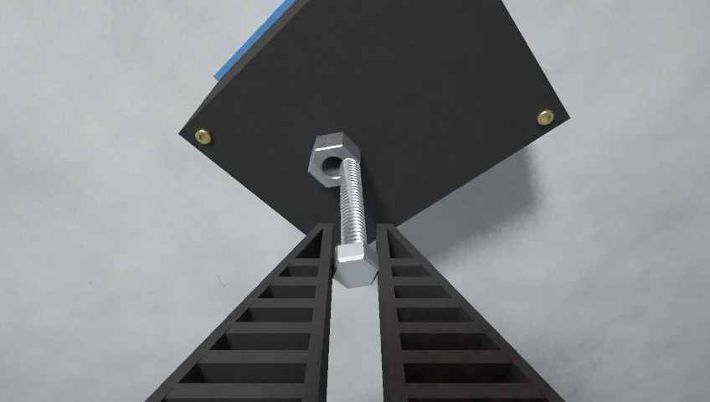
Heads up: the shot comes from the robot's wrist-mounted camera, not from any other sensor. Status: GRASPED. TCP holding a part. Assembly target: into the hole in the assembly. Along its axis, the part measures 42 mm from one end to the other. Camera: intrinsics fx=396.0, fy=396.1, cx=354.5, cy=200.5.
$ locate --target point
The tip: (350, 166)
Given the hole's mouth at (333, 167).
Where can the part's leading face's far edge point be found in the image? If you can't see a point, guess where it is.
(349, 174)

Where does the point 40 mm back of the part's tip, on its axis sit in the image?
(354, 266)

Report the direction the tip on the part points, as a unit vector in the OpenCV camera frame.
[-0.04, -0.60, 0.80]

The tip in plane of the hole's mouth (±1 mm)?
yes

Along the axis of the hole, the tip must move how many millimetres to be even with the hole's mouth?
0.2 mm

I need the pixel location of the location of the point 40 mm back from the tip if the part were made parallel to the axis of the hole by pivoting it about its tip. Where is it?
(348, 266)

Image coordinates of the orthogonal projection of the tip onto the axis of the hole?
(333, 168)

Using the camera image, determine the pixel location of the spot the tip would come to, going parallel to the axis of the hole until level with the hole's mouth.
(350, 165)

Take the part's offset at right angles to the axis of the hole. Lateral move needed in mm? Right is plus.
-4.7 mm

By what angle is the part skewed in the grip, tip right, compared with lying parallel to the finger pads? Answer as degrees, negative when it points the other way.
-2

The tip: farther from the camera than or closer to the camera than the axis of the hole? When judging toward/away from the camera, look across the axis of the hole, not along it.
closer

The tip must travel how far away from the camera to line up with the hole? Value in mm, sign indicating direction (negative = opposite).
1.1

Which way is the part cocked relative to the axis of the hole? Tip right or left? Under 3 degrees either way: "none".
none

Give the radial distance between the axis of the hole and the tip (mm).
4.8 mm
